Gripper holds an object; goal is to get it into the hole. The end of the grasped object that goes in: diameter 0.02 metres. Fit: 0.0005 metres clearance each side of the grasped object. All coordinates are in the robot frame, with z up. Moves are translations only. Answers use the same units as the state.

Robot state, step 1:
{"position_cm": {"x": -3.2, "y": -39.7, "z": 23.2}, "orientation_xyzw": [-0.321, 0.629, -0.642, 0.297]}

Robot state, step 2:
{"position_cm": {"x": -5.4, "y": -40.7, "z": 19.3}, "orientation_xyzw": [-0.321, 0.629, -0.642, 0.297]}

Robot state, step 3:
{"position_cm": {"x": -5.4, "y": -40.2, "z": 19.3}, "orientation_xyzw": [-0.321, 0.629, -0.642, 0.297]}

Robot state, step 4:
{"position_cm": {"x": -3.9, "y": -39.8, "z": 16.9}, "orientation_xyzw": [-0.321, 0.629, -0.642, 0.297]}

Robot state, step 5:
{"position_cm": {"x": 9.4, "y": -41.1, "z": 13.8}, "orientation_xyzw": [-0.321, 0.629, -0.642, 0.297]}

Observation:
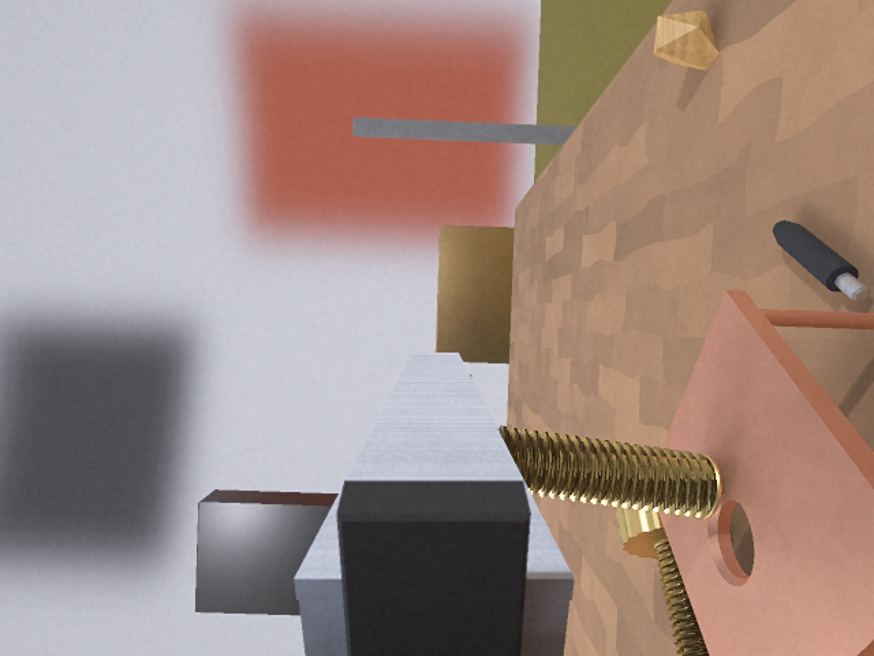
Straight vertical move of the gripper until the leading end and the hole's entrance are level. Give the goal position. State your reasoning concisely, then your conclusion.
Now at {"x": 9.4, "y": -41.1, "z": 13.8}
Move by {"x": 0.0, "y": 0.0, "z": -0.1}
x: 9.4 + 0.0 = 9.4
y: -41.1 + 0.0 = -41.1
z: 13.8 - 0.1 = 13.7
=> {"x": 9.4, "y": -41.1, "z": 13.7}
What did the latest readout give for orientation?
[-0.321, 0.629, -0.642, 0.297]
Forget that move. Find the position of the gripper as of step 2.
{"x": -5.4, "y": -40.7, "z": 19.3}
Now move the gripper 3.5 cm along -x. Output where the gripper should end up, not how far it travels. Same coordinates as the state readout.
{"x": 5.9, "y": -41.1, "z": 13.8}
